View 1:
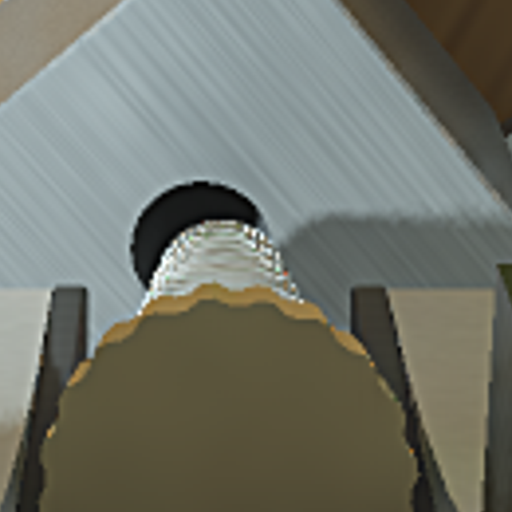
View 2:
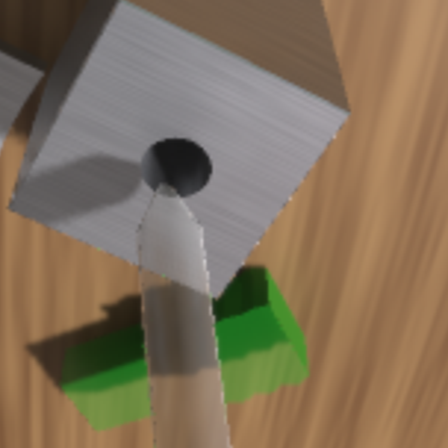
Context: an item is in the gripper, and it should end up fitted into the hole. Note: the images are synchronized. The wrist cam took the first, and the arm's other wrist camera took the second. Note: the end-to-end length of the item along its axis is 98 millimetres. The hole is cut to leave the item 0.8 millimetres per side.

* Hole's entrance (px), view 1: [201, 249]
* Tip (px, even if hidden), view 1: [221, 278]
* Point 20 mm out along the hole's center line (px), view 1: [201, 348]
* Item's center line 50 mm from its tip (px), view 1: [223, 340]
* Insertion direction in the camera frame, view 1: [0.00, -0.44, 0.90]
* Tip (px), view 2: [164, 189]
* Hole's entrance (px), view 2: [176, 168]
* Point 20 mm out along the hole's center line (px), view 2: [171, 250]
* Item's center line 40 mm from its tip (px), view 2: [191, 440]
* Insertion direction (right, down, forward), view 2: [-0.01, -0.56, 0.83]
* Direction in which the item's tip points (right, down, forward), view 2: [-0.12, -0.75, 0.65]
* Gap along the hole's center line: 5.3 mm
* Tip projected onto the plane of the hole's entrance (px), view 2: [166, 169]
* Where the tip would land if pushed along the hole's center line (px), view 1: [220, 254]

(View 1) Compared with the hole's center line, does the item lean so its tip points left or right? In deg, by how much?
0 degrees

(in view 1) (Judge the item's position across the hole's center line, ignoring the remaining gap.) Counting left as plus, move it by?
1.5 mm

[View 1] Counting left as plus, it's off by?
-1.5 mm

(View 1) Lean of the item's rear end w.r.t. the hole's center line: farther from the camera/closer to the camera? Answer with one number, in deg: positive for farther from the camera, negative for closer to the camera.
-16

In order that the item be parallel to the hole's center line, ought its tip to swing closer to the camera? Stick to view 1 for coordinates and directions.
Yes

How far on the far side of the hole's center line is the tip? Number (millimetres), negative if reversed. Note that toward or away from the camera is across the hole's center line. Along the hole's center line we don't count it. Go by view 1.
0.4

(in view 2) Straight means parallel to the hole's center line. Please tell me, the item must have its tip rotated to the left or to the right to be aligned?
To the right.

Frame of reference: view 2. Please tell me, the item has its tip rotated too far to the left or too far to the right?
Too far to the left.
